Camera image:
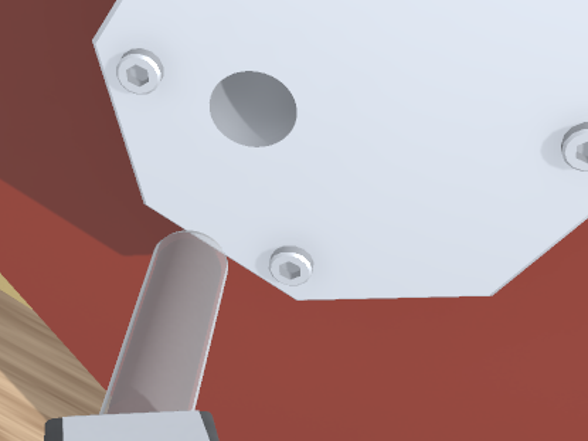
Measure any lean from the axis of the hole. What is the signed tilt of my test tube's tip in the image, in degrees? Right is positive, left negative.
-3°

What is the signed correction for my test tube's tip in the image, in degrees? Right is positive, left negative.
3°

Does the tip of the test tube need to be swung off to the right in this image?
Yes.

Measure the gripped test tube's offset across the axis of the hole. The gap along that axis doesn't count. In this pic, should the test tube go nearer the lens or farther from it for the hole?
Farther

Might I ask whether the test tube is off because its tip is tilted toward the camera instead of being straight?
No

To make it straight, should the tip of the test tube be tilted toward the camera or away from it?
The tip should be tilted 4° toward the camera.
